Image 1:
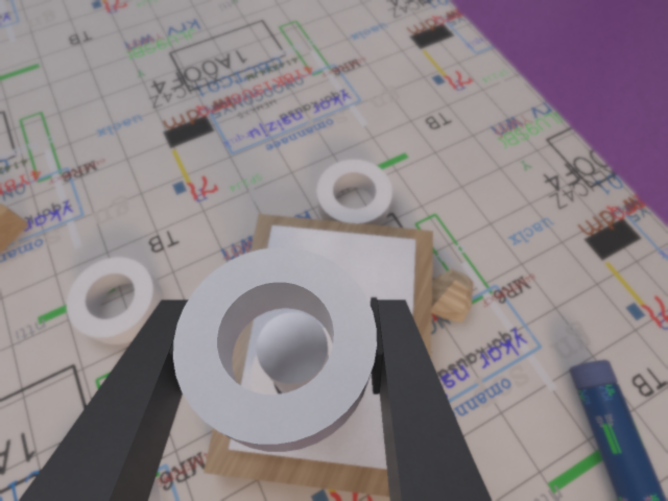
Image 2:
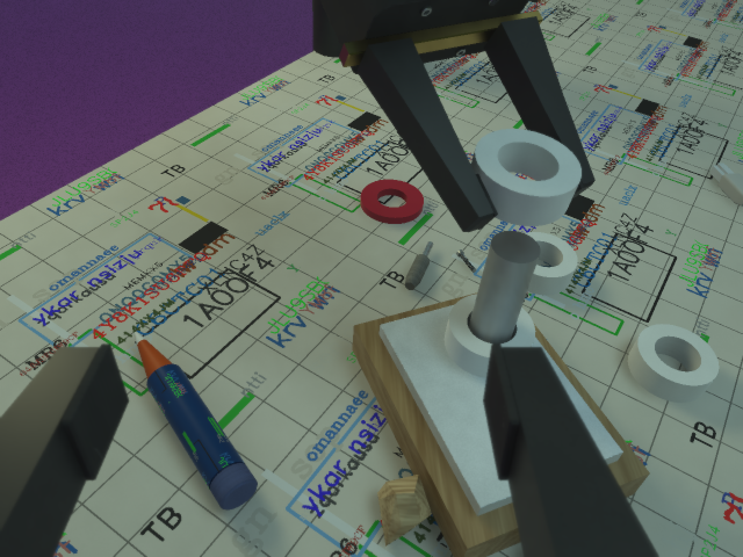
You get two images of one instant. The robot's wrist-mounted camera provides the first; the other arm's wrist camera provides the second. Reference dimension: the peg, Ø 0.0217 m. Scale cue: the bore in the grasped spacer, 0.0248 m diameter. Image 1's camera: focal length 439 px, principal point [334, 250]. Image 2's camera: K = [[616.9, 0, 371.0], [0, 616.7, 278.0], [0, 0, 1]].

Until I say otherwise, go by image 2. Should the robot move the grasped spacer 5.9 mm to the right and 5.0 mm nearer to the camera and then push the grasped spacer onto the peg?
No. Swing the grasped spacer's tail end 3° to the left and 3° further from the camera, pivoting on its leading end. Then make that move, and guide it straight on.
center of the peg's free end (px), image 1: [292, 346]
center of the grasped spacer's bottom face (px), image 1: [283, 355]
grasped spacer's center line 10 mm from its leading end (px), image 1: [278, 343]
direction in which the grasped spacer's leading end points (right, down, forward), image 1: [0.00, 0.49, 0.87]
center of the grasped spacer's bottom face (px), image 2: [517, 191]
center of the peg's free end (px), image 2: [515, 246]
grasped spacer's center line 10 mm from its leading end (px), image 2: [524, 172]
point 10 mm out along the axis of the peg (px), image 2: [521, 228]
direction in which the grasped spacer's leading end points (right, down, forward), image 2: [-0.10, 0.66, 0.74]
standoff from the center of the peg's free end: 24.7 mm
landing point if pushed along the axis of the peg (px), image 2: [504, 236]
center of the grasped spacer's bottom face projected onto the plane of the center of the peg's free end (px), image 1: [292, 373]
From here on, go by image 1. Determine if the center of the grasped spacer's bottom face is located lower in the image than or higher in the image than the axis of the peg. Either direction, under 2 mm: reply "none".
lower
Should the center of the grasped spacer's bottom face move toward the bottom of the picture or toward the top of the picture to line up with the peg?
up
